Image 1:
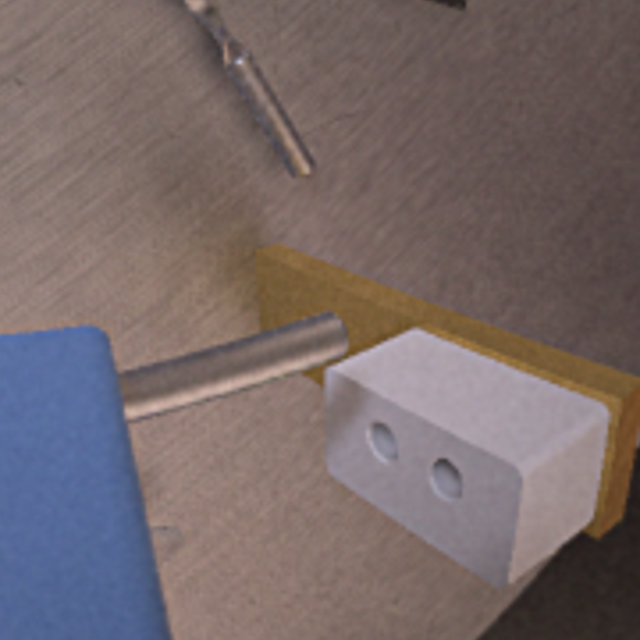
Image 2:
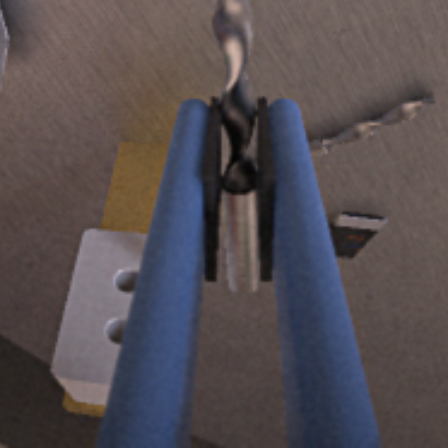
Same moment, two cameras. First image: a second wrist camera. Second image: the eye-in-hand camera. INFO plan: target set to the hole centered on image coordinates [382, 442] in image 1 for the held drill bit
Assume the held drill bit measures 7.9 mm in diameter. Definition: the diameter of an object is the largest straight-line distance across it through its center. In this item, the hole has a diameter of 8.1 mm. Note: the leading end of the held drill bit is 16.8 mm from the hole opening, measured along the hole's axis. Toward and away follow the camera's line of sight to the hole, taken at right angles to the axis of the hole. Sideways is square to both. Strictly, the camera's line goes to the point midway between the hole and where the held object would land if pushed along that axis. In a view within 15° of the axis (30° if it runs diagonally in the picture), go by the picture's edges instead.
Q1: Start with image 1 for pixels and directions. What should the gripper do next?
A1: Tilt the held drill bit's back end 4° down in the image and 7° toward the camera, pivoting on its leading end. Move the held drill bit 2.1 cm down in the image and 2.8 cm away from the camera. Then push it straight in.
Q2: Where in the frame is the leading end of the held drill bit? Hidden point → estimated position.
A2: [338, 332]
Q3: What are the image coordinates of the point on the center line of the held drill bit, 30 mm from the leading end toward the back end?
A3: [157, 388]
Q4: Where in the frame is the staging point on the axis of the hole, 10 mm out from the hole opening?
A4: [340, 463]
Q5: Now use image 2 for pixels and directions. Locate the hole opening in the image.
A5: [128, 280]
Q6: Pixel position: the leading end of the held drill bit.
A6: [244, 284]
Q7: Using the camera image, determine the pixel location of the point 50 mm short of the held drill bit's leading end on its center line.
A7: [237, 145]
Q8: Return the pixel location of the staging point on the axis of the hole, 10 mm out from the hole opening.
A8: [123, 264]
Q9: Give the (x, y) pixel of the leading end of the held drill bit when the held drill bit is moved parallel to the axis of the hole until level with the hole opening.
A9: [244, 310]
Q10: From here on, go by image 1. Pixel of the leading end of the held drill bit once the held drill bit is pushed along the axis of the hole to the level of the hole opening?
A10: [416, 298]
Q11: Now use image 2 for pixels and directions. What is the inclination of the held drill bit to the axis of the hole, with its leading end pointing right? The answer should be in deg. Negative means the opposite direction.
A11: -1
